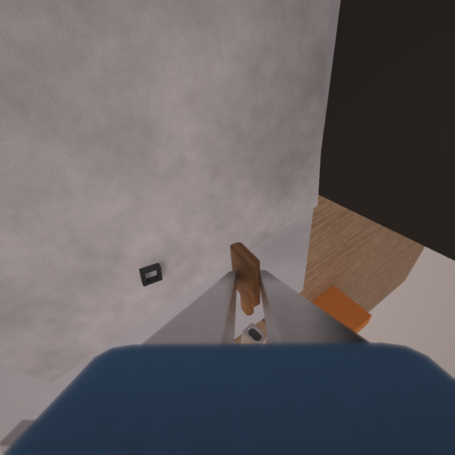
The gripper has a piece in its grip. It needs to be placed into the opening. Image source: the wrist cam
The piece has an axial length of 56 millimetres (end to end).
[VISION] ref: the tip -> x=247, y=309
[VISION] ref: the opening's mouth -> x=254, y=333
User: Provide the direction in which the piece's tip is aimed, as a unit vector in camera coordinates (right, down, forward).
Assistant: [0.08, 0.85, 0.53]
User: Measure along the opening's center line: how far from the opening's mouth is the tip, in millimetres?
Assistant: 29.3 mm
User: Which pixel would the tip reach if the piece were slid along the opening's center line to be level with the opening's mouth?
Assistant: x=243, y=331
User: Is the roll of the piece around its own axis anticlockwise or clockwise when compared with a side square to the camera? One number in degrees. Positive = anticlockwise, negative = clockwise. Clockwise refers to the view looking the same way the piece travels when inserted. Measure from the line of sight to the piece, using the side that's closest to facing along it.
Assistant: 28.7
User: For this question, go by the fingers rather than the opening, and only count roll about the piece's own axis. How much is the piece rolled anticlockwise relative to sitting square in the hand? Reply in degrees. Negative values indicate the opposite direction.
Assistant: 29.5
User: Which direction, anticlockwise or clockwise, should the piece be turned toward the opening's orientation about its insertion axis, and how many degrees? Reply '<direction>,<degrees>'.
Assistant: anticlockwise,16.8
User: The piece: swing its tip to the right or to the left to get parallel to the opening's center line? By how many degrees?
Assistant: left, 8.4°
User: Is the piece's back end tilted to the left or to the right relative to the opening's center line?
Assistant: left
